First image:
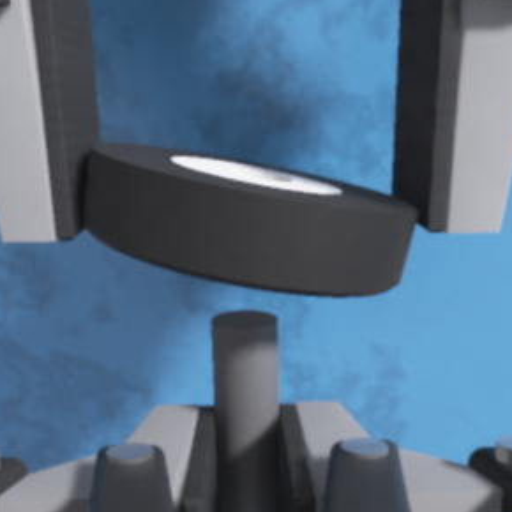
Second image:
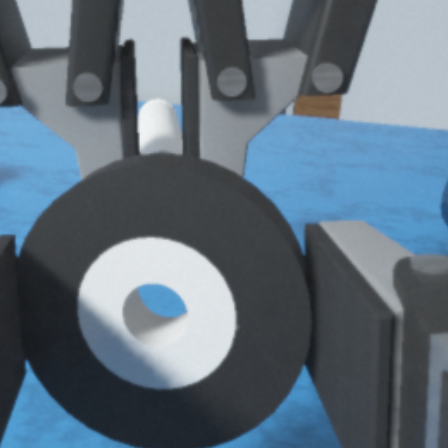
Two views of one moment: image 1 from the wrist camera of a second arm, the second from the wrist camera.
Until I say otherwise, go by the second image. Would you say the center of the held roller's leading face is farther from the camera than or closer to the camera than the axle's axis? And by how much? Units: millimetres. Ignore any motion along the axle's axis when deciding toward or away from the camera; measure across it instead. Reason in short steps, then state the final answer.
The second image: leading end at (168, 288), axle at (165, 241)
The first image: leading end at (243, 250), axle at (244, 319)
Let g be the gap along the axis, d the offset away from the second image's camera, and s the offset to the right in the second image
s ≈ -0.1 mm
In the second image it looks 6.8 mm out along the axis: 0.3 g + 0.95 d = 6.8
In the first image it looks 8.7 mm out along the axis: 0.96 g + 0.28 d - 0.01 s = 8.7
Solving: g = 7.7 mm, d = 4.7 mm
=> 4.7 mm farther
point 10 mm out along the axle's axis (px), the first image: (242, 239)
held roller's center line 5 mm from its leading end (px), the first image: (250, 211)
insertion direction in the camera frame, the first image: [0.02, 0.94, 0.33]
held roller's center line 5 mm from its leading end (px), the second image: (161, 301)
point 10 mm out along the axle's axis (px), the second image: (167, 263)
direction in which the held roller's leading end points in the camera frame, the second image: [0.20, -0.21, 0.96]
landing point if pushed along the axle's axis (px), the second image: (166, 270)
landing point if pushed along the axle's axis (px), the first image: (244, 309)
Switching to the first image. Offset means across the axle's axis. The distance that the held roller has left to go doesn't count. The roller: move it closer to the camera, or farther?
Closer
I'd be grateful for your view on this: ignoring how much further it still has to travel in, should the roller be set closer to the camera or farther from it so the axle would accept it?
closer
